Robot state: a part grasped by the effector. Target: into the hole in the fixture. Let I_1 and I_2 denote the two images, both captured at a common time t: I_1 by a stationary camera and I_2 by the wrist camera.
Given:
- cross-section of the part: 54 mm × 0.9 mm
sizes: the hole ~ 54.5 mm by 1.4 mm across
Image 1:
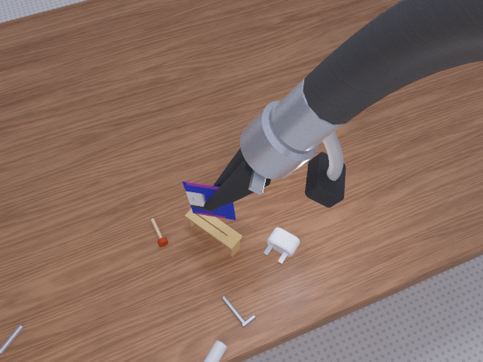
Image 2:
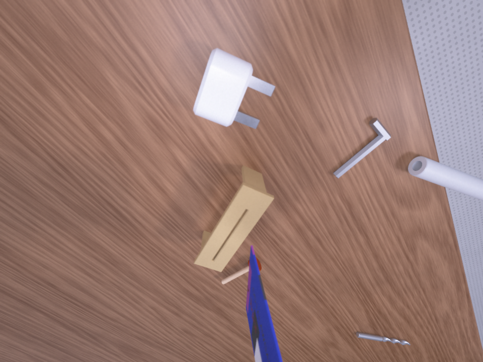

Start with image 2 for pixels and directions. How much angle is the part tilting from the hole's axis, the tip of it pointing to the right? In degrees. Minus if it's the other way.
-6
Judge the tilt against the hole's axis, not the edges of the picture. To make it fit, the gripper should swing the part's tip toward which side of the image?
Right
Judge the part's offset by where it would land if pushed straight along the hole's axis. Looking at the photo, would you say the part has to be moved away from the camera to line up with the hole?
Yes
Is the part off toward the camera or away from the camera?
toward the camera
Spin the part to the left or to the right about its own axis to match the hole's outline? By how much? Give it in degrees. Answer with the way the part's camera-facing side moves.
26° right
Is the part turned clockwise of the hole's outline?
No.
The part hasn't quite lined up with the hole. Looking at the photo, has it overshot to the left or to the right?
It has overshot to the right.
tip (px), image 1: (214, 216)
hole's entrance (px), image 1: (211, 224)
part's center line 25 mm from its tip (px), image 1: (212, 208)
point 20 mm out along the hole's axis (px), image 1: (210, 216)
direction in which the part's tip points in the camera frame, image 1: [0.05, 0.46, 0.89]
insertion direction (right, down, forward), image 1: [0.01, 0.54, 0.84]
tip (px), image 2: (248, 279)
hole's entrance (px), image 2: (228, 237)
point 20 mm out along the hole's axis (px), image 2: (228, 259)
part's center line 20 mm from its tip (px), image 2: (256, 315)
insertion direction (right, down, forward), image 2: [-0.05, -0.51, 0.86]
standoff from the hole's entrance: 42.9 mm
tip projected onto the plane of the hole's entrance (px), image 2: (244, 227)
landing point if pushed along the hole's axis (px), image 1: (216, 232)
